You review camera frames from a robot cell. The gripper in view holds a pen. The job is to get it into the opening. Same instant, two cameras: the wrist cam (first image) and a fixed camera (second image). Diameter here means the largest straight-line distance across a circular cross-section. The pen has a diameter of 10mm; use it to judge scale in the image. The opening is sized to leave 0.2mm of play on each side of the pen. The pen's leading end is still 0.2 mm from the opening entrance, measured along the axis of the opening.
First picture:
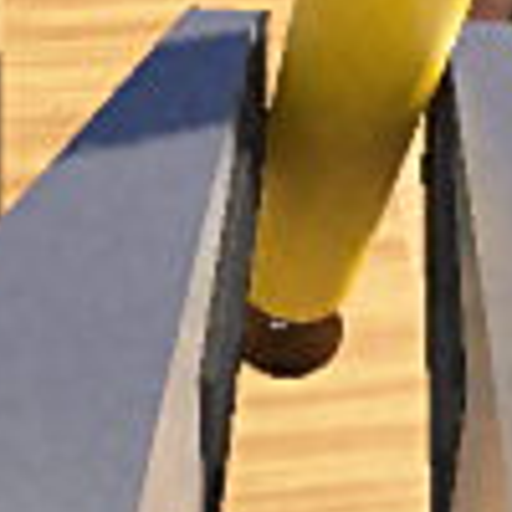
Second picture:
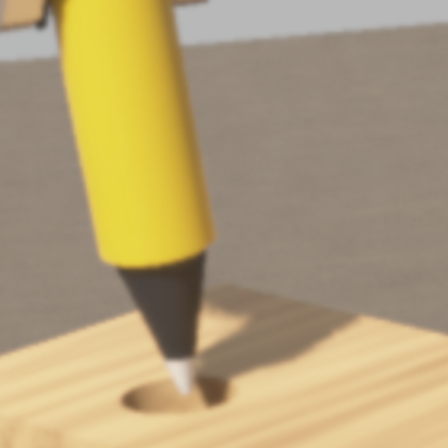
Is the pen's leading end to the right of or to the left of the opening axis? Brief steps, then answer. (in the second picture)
Lower end at (186, 391), opening at (179, 395)
Gap along the axis ≈ 0.2 mm
Pushed straight in, it lands at (187, 394)
Its miss has a component of 7.8 px to the right
Scale that way ≈ 11.5 px/mm
Offset = 7.8 / 11.5 = 0.7 mm
Answer: right
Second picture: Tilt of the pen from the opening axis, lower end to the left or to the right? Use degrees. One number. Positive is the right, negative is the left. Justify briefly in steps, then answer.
Lower end at (186, 391)
30 mm back along its center line: (124, 67)
If it were straight, that would be at (153, 60)
The difference has a component of 30.1 px to the left
At about 12.03 px/mm, that's 30.1 / 12.03 = 2.5 mm
Its top leans asin(2.5 / 30) = 5° that way, so its lower end points to the right
Answer: 5
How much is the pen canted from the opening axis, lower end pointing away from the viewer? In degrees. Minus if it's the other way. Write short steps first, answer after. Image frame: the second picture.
If it were straight, the pen would be seen about 71° from end-on
It's seen about 69° from end-on
Its top leans 71 - 69 = 2° toward the viewer, so its lower end points away from the viewer
Answer: 2
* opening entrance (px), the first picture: (285, 327)
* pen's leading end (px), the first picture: (278, 323)
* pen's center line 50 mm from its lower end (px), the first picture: (365, 44)
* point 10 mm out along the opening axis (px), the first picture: (287, 286)
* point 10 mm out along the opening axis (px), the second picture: (168, 287)
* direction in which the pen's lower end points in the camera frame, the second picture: [0.09, 0.91, 0.40]
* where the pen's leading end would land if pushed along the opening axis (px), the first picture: (278, 324)
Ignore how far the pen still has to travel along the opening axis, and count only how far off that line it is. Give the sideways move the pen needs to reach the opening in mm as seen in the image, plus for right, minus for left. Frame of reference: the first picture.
+0.6 mm
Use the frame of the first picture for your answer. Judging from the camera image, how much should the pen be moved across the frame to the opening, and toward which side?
0.6 mm toward the right
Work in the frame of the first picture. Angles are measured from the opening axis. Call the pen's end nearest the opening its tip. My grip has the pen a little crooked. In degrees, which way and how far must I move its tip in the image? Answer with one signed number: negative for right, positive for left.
-5°
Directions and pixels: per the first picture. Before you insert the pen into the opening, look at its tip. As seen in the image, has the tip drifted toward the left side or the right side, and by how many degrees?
The left side, 5 degrees
